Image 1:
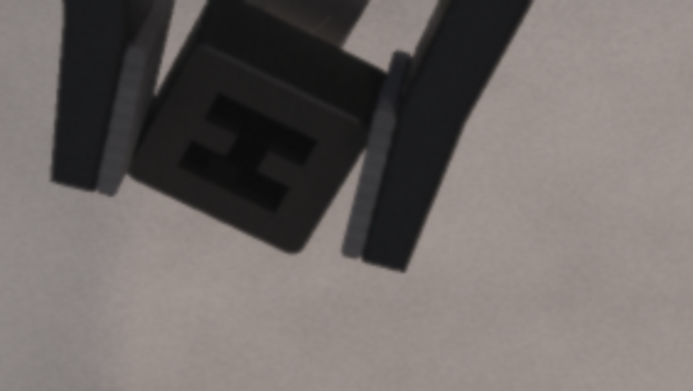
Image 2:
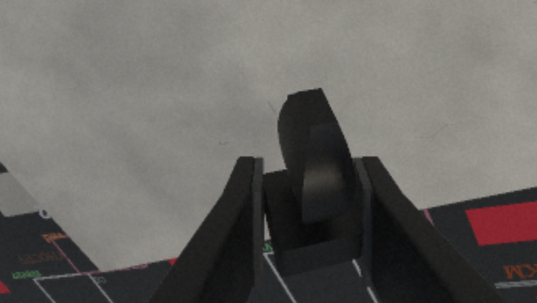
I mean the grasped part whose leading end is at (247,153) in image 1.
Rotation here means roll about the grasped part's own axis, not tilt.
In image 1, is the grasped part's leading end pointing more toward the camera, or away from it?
Toward
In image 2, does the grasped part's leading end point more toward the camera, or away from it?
Away
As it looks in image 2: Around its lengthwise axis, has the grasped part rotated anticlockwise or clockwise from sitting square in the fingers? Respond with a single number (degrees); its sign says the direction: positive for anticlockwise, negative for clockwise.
14
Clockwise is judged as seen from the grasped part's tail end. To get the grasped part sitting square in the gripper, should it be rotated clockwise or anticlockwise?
Clockwise
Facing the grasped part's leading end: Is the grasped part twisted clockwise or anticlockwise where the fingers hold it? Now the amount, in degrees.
Clockwise, 14 degrees
